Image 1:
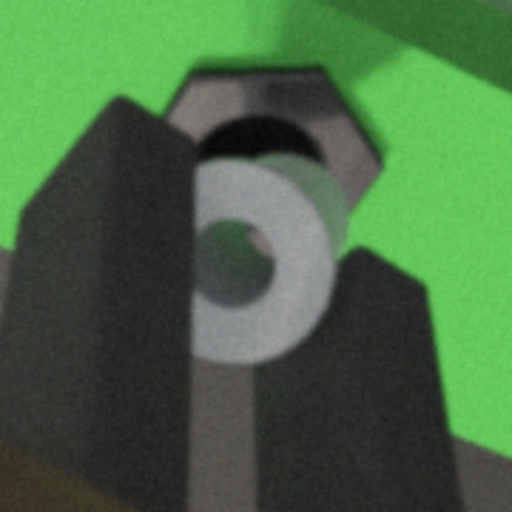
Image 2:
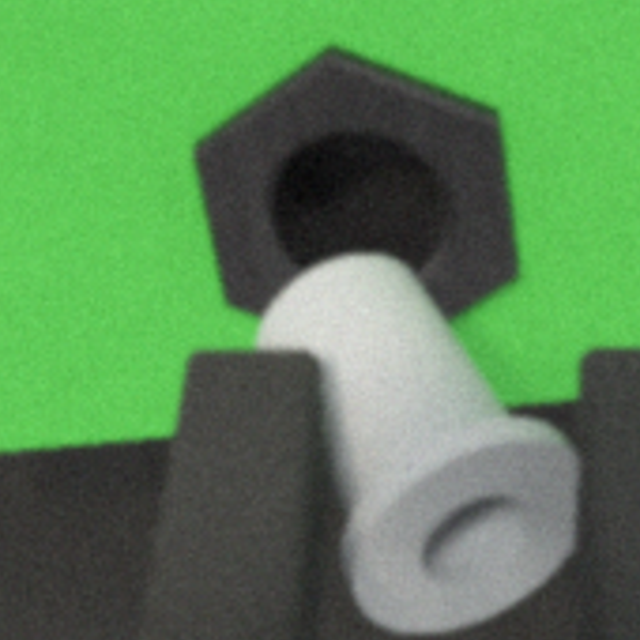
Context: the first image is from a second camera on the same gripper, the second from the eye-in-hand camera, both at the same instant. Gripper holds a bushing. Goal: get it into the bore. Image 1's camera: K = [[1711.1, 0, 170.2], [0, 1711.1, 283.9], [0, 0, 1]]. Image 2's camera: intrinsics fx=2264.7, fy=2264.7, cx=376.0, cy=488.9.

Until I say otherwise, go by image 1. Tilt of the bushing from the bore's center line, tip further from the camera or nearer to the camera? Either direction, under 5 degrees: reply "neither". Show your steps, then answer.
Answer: Tip at (284, 220)
20 mm back along its center line: (232, 262)
If it were straight, that would be at (296, 368)
The difference has a component of 88.3 px nearer to the camera
At about 9.8 px/mm, that's 88.3 / 9.8 = 9.0 mm
Its rear end leans asin(9.0 / 20) = 27° that way, so its tip points further from the camera
=> further
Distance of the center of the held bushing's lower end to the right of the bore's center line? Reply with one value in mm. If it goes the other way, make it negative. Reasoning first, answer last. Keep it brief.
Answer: Tip at (284, 220), bore at (257, 174)
Gap along the axis ≈ 9.9 mm
Pushed straight in, it lands at (278, 157)
Its miss has a component of 23.0 px to the right
Scale that way ≈ 10.68 px/mm
Offset = 23.0 / 10.68 = 2.2 mm
=> 2.2
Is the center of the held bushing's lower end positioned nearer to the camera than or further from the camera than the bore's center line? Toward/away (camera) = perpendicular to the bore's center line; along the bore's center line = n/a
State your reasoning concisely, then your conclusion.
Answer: Image 1: tip at (284, 220), bore at (257, 174)
Image 2: tip at (339, 326), bore at (357, 218)
Let g be the gap along the axis, d the offset away from image 1's camera, and s the offset to the right in image 1
s ≈ 2.1 mm
In image 1 it looks 4.3 mm out along the axis: 0.57 g + 0.82 d - 0.01 s = 4.3
In image 2 it looks 7.2 mm out along the axis: 0.48 g - 0.56 d + 0.67 s = 7.2
Solving: g = 10.1 mm, d = -1.7 mm
=> nearer
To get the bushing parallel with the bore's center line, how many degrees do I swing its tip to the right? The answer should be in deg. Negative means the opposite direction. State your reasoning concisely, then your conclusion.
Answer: Tip at (284, 220)
20 mm back along its center line: (232, 262)
If it were straight, that would be at (296, 368)
The difference has a component of 55.8 px to the left
At about 12.71 px/mm, that's 55.8 / 12.71 = 4.4 mm
Its rear end leans asin(4.4 / 20) = 13° that way, so its tip points to the right
=> -13
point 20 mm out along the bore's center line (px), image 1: (266, 308)
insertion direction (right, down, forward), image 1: [0.00, -0.62, 0.78]
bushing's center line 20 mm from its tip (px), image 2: (471, 534)
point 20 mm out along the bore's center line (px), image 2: (333, 375)
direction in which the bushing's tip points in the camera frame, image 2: [-0.41, -0.67, 0.62]
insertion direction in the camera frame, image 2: [0.06, -0.58, 0.81]
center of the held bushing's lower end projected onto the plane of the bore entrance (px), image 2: (350, 252)
